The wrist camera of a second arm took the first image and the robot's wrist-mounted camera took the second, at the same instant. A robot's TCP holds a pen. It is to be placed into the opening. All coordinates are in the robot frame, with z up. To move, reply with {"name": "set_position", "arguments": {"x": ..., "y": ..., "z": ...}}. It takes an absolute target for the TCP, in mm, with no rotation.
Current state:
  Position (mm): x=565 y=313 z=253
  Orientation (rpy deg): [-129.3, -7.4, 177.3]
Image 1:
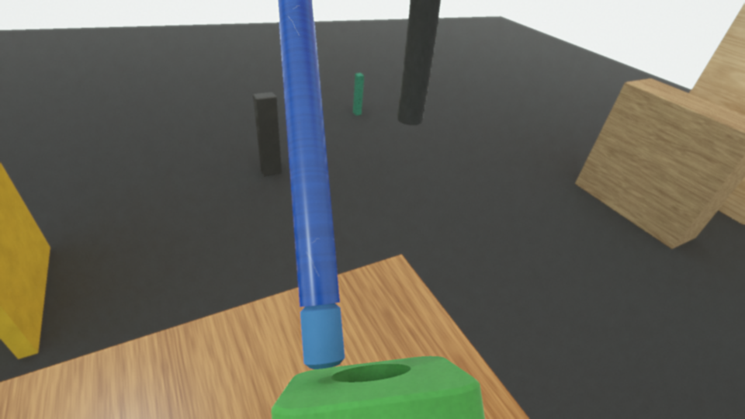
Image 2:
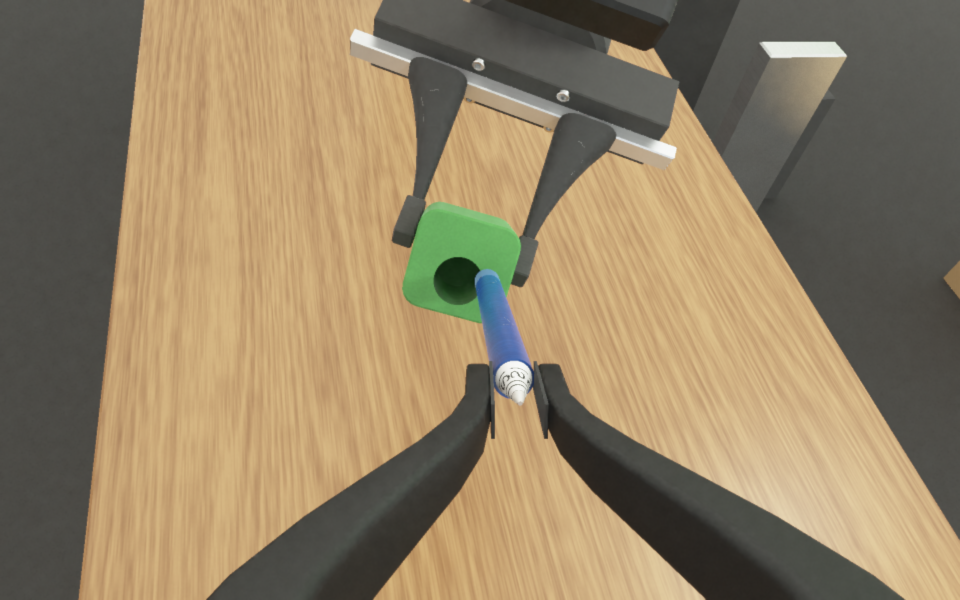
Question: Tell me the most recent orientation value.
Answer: [-129.3, -7.4, 177.3]
